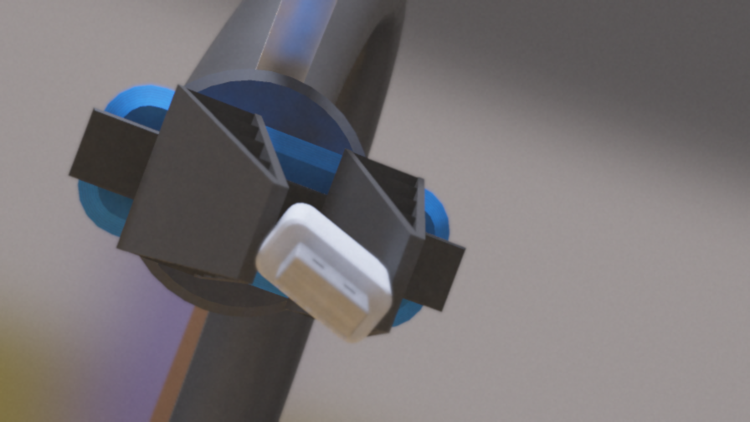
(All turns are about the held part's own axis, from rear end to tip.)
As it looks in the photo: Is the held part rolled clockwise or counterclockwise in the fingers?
clockwise

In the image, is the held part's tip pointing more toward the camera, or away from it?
toward

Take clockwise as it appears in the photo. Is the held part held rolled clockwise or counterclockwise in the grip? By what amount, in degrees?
clockwise, 18°

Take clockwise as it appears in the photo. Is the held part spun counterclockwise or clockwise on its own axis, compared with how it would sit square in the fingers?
clockwise

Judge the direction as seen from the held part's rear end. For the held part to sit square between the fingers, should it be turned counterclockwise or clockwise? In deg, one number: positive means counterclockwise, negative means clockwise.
-18
